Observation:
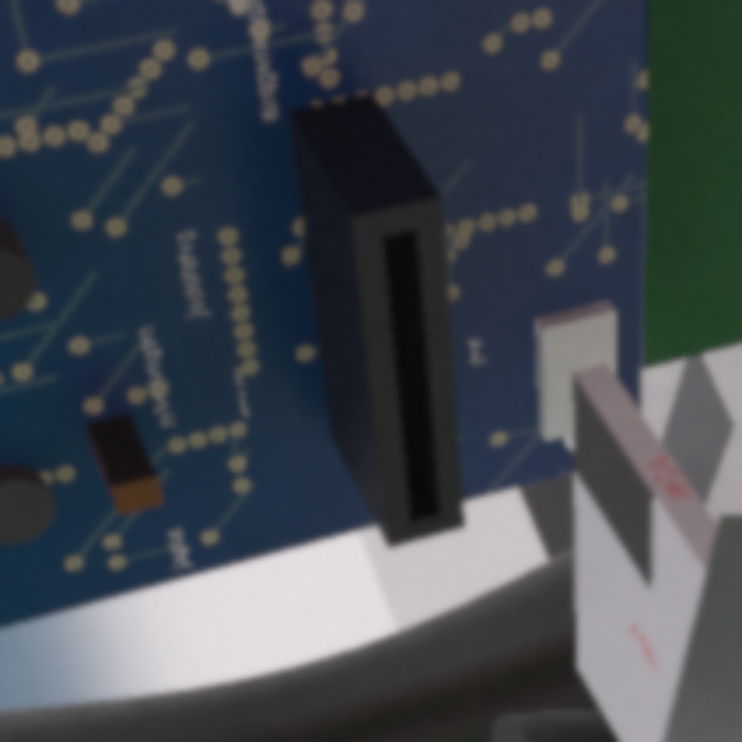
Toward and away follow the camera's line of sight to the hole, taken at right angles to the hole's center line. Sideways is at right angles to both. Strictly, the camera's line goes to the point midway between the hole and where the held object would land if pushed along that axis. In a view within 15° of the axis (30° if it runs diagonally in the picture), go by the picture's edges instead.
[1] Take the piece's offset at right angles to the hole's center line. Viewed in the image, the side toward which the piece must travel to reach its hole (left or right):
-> Left
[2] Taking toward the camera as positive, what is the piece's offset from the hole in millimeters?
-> 1.3 mm
